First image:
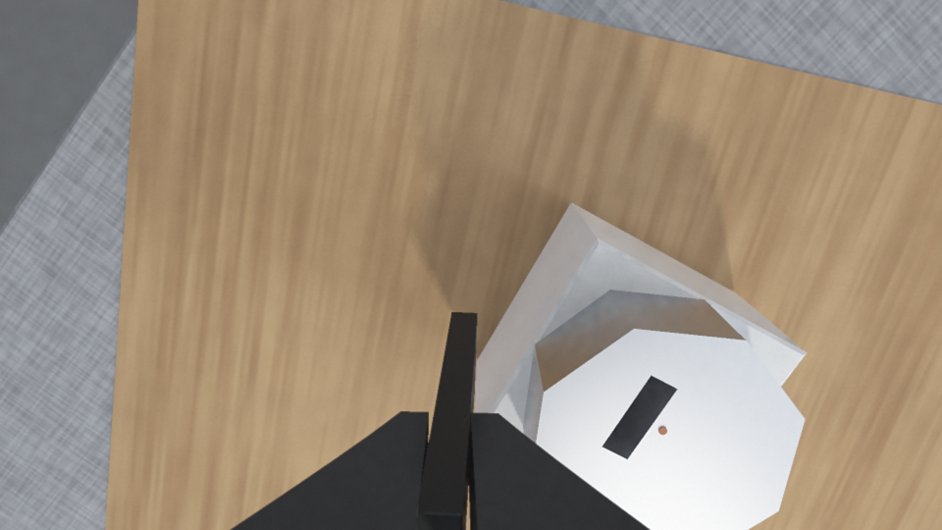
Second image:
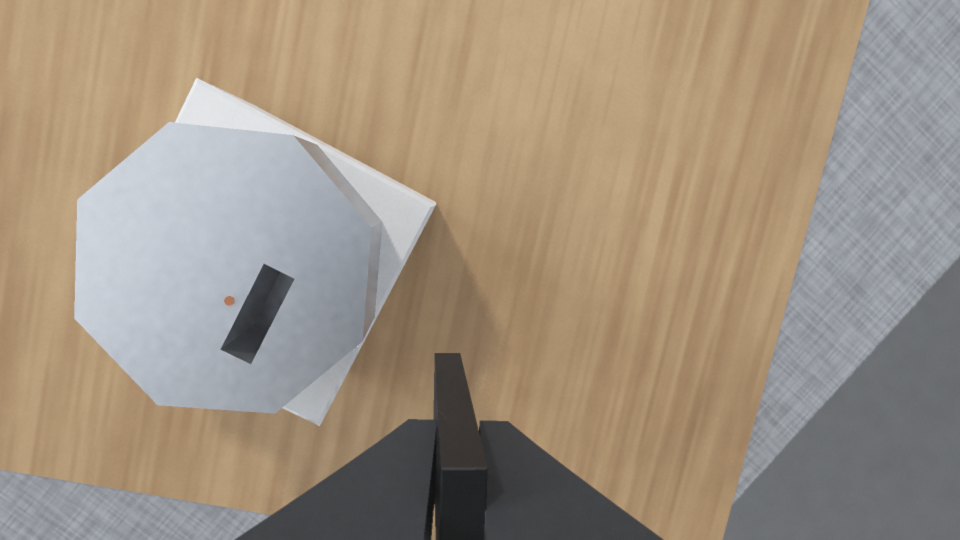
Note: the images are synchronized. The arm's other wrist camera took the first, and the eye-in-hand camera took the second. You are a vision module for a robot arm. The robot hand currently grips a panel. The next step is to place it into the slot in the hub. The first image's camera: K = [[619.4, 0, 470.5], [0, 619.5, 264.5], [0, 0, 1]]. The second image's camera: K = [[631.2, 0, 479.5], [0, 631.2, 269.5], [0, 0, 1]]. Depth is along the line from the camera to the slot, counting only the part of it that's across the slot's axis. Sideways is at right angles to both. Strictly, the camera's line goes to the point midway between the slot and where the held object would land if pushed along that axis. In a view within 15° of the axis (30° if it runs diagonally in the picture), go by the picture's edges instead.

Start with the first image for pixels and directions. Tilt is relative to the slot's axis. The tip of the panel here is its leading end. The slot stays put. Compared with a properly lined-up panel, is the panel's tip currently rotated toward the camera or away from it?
The tip is rotated 1.6° toward the camera.

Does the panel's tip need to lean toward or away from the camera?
It needs to lean away from the camera.

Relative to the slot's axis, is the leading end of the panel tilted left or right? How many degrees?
1.4 degrees right

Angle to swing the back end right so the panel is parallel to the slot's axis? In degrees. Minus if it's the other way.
+1.4

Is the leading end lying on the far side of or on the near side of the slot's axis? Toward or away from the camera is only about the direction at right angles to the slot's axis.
near side

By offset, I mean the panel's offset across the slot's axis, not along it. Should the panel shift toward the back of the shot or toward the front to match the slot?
Toward the back

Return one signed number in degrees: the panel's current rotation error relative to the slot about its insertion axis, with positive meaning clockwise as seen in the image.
-26.6

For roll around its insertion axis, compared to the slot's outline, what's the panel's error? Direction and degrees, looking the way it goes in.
Counterclockwise 26.6°
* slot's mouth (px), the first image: (639, 418)
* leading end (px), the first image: (463, 353)
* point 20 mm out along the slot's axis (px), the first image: (663, 471)
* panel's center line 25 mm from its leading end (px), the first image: (456, 417)
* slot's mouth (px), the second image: (257, 314)
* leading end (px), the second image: (446, 397)
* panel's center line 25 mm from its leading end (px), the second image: (451, 439)
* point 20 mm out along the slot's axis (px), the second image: (225, 335)
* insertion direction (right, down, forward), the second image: [-0.07, -0.12, 0.99]
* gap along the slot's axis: 4.5 mm
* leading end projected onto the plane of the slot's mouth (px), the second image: (446, 390)
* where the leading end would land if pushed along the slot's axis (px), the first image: (464, 344)
